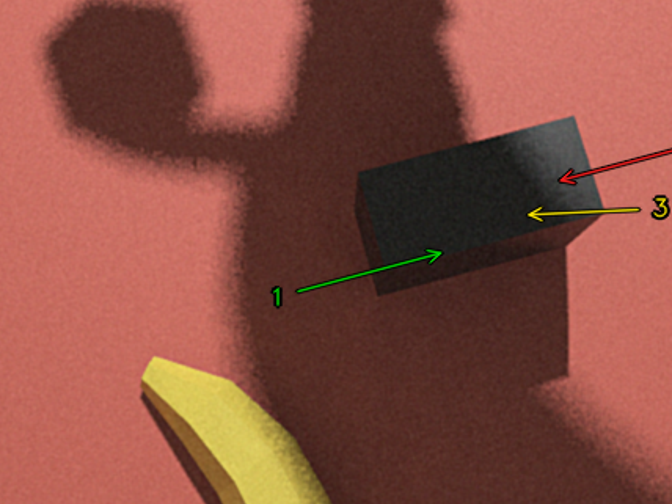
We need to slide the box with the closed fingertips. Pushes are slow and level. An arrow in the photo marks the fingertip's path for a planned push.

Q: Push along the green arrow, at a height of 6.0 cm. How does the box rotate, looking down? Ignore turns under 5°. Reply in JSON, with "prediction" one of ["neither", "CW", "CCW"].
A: {"prediction": "CCW"}
